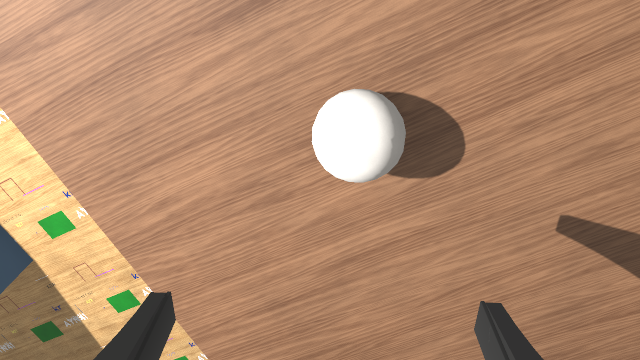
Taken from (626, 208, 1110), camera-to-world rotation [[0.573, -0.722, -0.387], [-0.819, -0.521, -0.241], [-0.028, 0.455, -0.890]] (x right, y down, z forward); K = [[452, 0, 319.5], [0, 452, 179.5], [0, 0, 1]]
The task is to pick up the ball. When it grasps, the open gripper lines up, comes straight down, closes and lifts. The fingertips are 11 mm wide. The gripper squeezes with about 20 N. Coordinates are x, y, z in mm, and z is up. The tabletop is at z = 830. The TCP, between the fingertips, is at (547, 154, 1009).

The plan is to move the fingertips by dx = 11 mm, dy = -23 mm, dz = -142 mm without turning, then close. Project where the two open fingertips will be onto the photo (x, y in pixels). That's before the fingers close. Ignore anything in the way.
(295, 139) and (450, 143)

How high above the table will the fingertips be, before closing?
36 mm

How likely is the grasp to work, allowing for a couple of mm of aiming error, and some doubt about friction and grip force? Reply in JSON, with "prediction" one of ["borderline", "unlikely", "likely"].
{"prediction": "borderline"}
